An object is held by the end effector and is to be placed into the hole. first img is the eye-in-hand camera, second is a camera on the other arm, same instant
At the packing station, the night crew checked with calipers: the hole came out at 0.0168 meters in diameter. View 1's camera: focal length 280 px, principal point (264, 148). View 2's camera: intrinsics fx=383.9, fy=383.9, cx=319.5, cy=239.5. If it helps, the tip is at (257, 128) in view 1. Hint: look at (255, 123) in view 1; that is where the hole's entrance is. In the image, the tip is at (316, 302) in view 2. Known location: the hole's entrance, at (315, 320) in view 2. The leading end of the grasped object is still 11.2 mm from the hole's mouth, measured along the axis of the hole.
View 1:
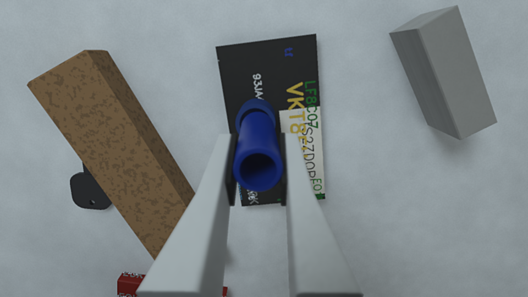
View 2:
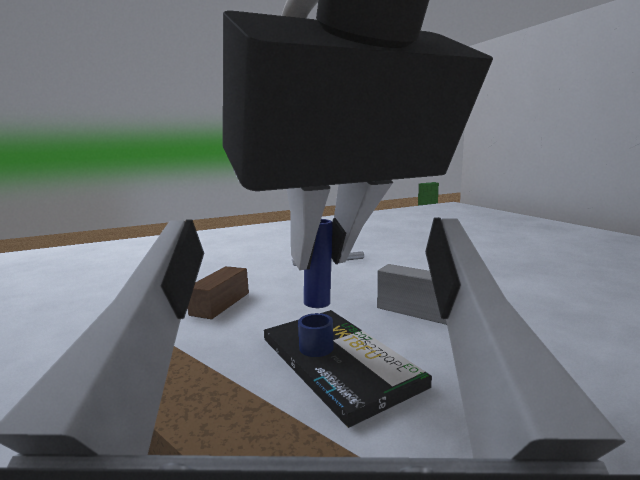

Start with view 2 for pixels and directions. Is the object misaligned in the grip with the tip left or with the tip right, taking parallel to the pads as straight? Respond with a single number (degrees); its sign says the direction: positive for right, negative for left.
-3

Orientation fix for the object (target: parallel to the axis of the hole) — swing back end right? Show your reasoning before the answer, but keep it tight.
Tip at (316, 302)
30 mm back along its center line: (317, 255)
If it were straight, that would be at (315, 255)
The difference has a component of 2.7 px right
At about 1.71 px/mm, that's 2.7 / 1.71 = 1.6 mm
Its back end leans asin(1.6 / 30) = 3° that way, so its tip points left
Final answer: no

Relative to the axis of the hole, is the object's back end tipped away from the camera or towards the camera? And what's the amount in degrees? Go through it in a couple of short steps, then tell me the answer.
If it were straight, the object would be seen about 66° from end-on
It's seen about 67° from end-on
Its back end leans 67 - 66 = 1° away from the camera, so its tip points towards the camera
Final answer: 1° away

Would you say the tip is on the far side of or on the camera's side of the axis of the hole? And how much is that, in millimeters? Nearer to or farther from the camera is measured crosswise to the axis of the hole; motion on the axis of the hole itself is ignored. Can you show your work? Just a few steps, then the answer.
View 2: tip at (316, 302), hole at (315, 320)
View 1: tip at (257, 128), hole at (255, 123)
Let g be the gap along the axis, d the offset away from view 2's camera, and s the offset to the right in view 2
s ≈ 1.3 mm
In view 2 it looks 10.7 mm out along the axis: 0.9 g + 0.45 d = 10.7
In view 1 it looks 1.7 mm out along the axis: 0.25 g - 0.95 d + 0.17 s = 1.7
Solving: g = 11.2 mm, d = 1.4 mm
Final answer: 1.4 mm to the far side
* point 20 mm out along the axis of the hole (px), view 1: (253, 134)
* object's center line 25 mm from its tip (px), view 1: (257, 144)
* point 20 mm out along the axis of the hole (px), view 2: (314, 290)
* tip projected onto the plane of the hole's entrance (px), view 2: (317, 319)
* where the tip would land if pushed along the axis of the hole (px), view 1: (258, 122)
